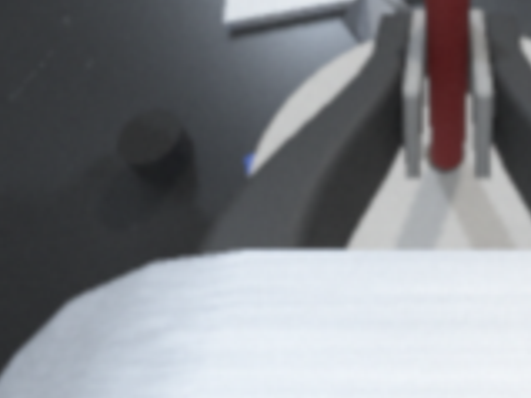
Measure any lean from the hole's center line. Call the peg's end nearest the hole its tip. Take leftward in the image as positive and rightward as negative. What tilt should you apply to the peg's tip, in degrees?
-6°
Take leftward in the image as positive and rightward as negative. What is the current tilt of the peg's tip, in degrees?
6°
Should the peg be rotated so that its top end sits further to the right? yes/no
no
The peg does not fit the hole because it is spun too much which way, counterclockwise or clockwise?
clockwise
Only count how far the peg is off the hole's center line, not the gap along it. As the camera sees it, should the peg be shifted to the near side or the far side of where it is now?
the far side
